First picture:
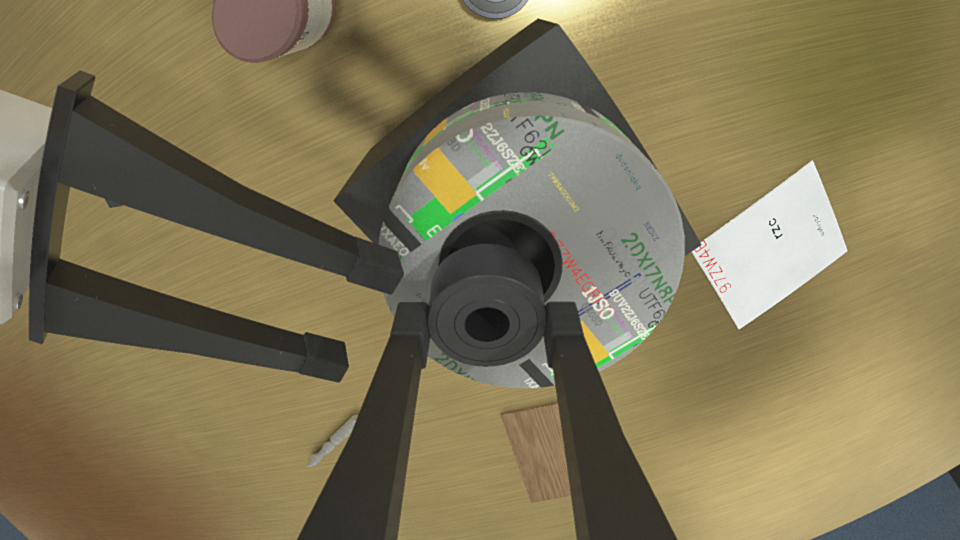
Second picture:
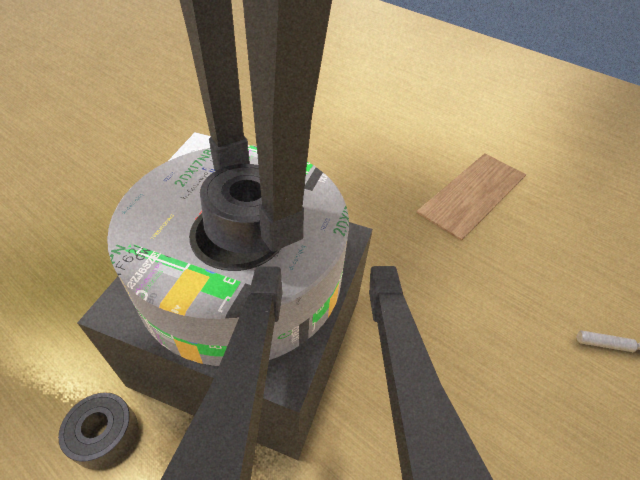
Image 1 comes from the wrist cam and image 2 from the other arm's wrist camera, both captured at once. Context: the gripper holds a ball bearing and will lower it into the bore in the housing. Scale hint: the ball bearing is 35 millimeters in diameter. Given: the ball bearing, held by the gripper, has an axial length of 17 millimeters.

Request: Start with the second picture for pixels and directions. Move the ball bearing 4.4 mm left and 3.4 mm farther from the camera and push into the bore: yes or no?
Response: No. Swing the ball bearing's rear end 4.1° left and 2.3° closer to the camera, pivoting on its leading end. Then make that move, and slide it straight in.
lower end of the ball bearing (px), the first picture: (486, 291)
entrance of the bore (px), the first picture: (500, 269)
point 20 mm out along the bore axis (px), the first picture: (502, 303)
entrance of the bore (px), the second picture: (238, 231)
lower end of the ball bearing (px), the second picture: (247, 221)
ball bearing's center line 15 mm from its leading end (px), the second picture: (247, 193)
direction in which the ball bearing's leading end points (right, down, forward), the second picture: [-0.11, 0.69, 0.71]
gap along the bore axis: 8.6 mm
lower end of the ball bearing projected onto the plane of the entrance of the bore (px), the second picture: (249, 235)
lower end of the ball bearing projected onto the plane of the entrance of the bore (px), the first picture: (486, 277)
